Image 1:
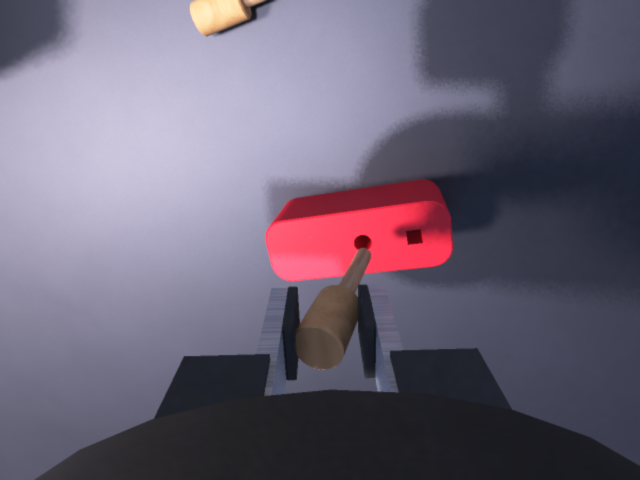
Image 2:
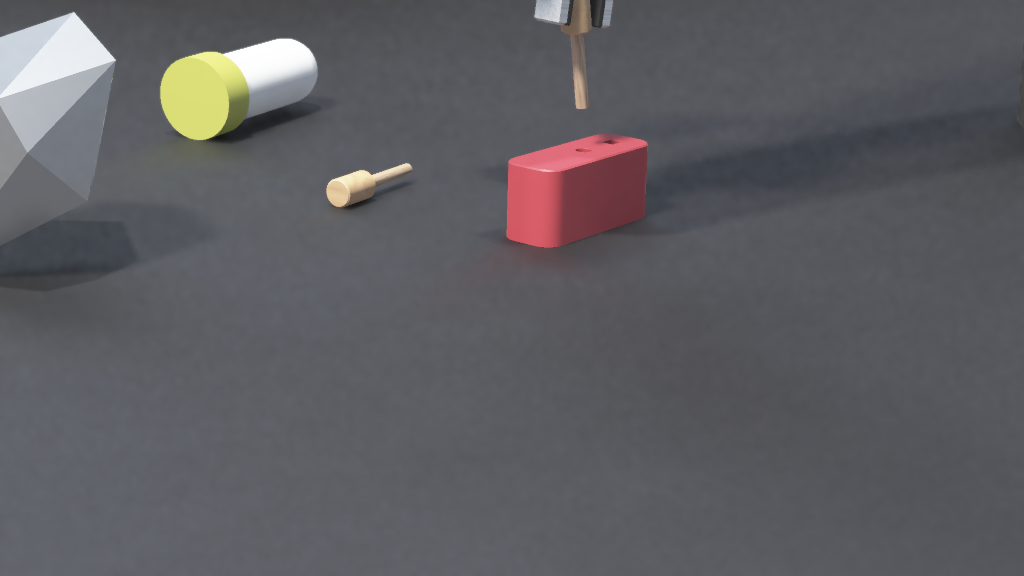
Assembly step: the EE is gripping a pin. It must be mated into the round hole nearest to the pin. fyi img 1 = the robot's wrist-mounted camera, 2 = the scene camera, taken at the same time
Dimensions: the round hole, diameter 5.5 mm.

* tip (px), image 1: (363, 255)
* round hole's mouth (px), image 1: (363, 243)
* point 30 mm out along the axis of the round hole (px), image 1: (356, 290)
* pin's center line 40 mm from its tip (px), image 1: (321, 339)
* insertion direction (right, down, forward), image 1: [0.15, -0.38, 0.91]
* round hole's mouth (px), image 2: (583, 150)
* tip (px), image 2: (582, 106)
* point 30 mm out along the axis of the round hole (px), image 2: (586, 62)
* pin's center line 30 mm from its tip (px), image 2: (575, 20)
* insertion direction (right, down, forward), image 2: [-0.03, 0.95, 0.31]
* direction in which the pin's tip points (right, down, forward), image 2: [0.09, 0.91, 0.40]
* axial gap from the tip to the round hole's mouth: 14 mm
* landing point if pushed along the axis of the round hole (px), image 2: (580, 148)
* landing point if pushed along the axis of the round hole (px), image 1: (366, 236)
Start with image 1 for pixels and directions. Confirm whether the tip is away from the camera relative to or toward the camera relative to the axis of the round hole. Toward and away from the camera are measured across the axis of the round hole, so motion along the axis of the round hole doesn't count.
toward
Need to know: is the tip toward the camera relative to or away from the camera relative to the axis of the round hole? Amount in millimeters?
toward, 2 mm
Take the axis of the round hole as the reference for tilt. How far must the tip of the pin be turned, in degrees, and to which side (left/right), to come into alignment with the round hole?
9 degrees, left
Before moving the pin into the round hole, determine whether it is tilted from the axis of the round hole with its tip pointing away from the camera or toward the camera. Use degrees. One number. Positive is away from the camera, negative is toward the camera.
-1
